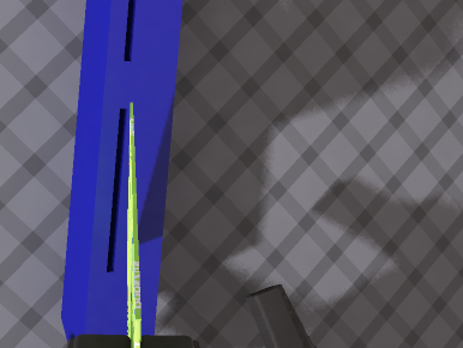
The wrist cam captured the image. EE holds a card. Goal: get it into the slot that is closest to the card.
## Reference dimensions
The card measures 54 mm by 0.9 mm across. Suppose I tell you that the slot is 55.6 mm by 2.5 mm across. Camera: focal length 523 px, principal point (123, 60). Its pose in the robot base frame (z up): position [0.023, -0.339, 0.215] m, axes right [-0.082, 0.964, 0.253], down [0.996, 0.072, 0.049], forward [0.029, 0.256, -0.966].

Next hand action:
Swing the card's rear end 14 deg to the right and 15 deg toward the top of the picture, pivoting on its tip. Twist it 6 deg clockwise, as seen from its rear end. Shift the card 2.3 mm to the left and 5.5 mm toward the bottom of the picture. Then guide it straight in.
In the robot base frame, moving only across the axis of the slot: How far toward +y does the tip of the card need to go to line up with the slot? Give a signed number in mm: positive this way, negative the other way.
-1.8
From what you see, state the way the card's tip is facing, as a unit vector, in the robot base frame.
[-0.27, 0.23, -0.94]
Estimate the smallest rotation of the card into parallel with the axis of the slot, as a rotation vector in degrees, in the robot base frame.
[-13, -16, 0]
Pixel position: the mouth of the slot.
(116, 190)
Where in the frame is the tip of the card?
(129, 180)
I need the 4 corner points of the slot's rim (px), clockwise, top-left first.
(119, 108), (127, 108), (113, 271), (106, 272)
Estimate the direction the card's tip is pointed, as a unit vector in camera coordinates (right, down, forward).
[0.00, -0.30, 0.95]
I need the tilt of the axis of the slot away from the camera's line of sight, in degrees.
22 deg
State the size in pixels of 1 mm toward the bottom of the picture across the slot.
2.9
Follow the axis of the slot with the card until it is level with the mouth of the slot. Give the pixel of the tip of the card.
(123, 174)
